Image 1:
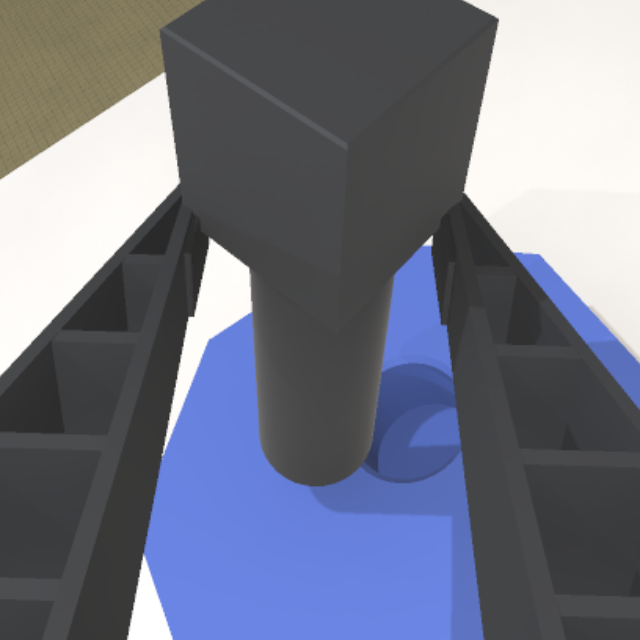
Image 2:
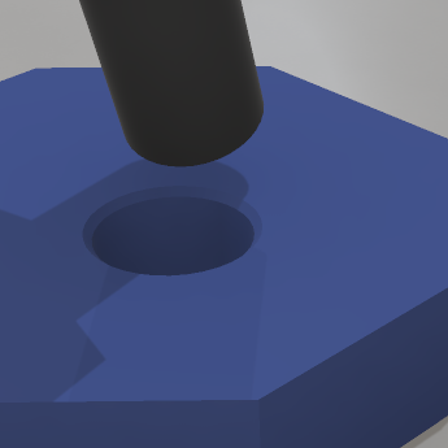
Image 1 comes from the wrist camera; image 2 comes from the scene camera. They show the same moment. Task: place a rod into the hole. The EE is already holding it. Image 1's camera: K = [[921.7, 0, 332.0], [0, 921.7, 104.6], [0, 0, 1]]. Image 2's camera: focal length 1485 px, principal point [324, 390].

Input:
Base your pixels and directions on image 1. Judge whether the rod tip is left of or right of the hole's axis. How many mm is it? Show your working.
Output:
Bottom at [316, 429], hole at [406, 416]
Gap along the axis ≈ 12.9 mm
Pushed straight in, it lands at [333, 451]
Its miss has a component of 74.6 px left
Scale that way ≈ 4.03 px/mm
Offset = 74.6 / 4.03 = 18.5 mm
Final answer: Left, 18.5 mm

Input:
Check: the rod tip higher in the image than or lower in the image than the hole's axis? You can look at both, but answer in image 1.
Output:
Lower

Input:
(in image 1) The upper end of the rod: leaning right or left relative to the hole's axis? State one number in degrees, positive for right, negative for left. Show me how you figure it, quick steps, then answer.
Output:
Bottom at [316, 429]
50 mm back along its center line: [320, 310]
If it were straight, that would be at [233, 323]
The difference has a component of 82.9 px right
At about 4.94 px/mm, that's 82.9 / 4.94 = 16.8 mm
Its upper end leans asin(16.8 / 50) = 20° that way, so its bottom points left
Final answer: +20

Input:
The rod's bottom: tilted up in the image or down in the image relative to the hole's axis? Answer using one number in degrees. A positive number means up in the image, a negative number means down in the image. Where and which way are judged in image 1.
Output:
-2

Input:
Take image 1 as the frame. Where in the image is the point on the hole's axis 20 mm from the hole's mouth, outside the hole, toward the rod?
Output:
[384, 379]

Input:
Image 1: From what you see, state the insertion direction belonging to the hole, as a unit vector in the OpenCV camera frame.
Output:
[0.31, 0.65, 0.69]

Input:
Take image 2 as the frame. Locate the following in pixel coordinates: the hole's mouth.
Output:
[172, 228]

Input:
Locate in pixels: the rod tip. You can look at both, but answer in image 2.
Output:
[193, 114]

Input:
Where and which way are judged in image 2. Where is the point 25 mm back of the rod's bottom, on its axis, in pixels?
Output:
[163, 7]

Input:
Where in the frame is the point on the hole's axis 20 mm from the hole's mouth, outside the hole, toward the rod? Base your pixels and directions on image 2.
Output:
[165, 125]

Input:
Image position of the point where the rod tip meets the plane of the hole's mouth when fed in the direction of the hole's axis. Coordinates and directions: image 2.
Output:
[196, 177]

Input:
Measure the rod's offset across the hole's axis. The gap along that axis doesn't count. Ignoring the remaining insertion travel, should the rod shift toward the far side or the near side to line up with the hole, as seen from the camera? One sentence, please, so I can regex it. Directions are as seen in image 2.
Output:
It should shift toward the near side.

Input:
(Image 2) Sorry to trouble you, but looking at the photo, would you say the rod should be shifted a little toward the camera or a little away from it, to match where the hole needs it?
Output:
toward

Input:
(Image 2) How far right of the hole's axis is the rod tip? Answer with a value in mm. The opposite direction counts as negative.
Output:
+5.0
